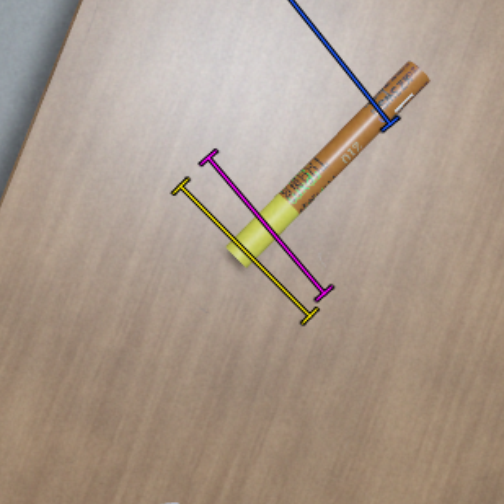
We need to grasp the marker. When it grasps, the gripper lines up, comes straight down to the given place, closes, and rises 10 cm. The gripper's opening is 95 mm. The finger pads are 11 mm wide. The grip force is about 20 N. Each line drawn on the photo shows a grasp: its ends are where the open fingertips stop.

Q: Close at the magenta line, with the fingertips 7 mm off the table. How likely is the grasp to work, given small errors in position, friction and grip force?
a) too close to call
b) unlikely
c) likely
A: c
